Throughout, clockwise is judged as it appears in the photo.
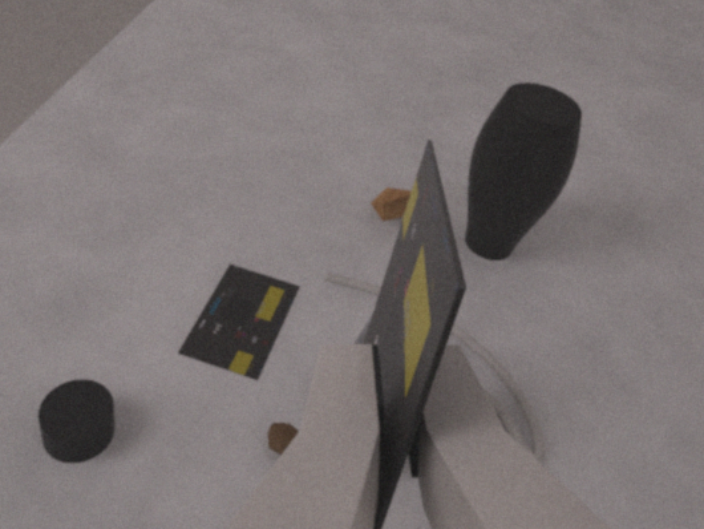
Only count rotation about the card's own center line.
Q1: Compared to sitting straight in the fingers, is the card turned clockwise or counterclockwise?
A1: clockwise

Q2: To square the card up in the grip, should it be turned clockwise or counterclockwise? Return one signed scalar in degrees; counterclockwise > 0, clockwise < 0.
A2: 15
